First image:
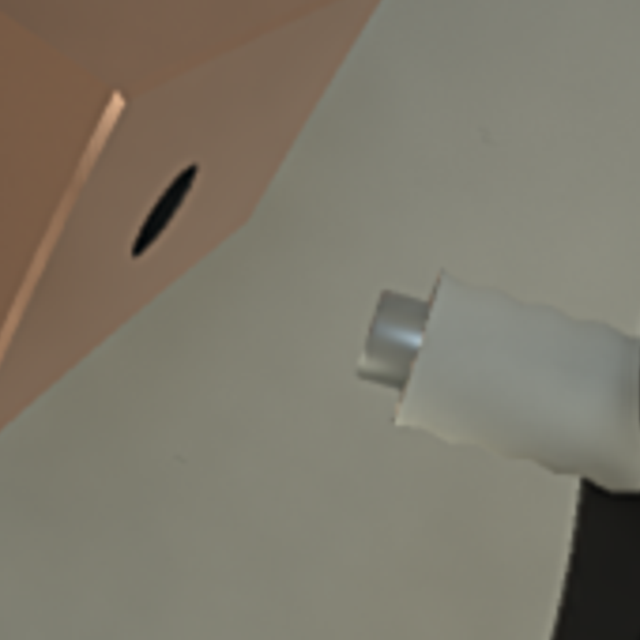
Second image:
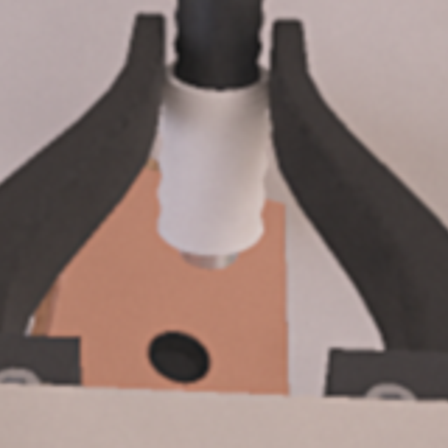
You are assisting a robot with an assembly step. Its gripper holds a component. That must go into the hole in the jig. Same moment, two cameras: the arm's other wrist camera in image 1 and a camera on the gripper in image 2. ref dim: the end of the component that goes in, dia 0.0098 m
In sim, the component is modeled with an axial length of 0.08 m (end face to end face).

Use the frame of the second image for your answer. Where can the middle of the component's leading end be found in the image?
(209, 253)
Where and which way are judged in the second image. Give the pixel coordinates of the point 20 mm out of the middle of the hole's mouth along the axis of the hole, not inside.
(210, 279)
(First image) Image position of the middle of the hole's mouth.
(164, 210)
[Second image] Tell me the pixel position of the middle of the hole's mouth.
(179, 356)
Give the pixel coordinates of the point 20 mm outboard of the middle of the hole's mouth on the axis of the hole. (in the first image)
(315, 314)
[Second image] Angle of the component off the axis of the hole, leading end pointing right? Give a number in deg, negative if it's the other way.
16
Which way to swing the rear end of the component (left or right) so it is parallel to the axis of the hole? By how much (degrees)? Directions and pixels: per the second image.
16 degrees right
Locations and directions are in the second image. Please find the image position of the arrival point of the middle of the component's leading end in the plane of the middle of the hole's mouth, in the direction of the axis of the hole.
(169, 354)
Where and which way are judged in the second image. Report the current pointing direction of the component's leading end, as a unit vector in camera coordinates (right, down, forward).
[-0.04, 0.91, 0.42]
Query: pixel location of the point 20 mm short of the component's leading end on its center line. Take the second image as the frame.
(213, 145)
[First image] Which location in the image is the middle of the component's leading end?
(368, 332)
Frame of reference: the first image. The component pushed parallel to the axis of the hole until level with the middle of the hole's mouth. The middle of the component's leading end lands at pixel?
(171, 197)
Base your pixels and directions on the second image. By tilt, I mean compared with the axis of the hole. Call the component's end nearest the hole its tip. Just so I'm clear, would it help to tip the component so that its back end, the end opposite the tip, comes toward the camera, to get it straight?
Yes
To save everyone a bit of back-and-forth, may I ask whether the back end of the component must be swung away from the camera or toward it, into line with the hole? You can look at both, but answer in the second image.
Toward
